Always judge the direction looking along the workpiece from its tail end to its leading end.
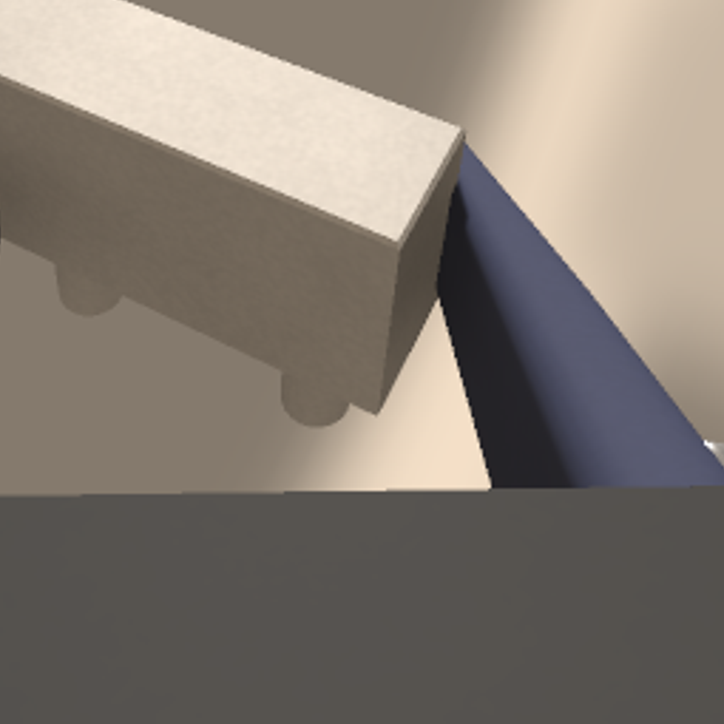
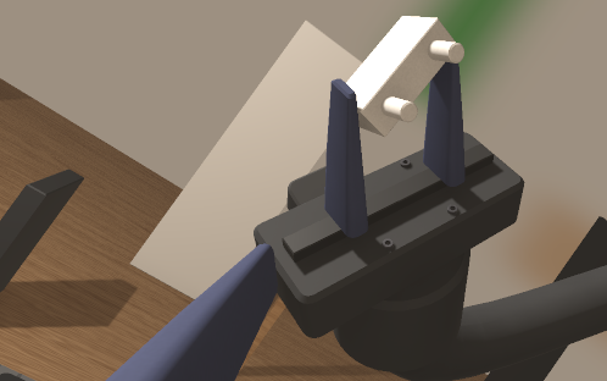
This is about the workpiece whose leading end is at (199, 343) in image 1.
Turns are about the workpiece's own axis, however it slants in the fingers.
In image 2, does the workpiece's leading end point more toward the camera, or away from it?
toward
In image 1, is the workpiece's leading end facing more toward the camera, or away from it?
away
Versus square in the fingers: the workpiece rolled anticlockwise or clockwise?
clockwise
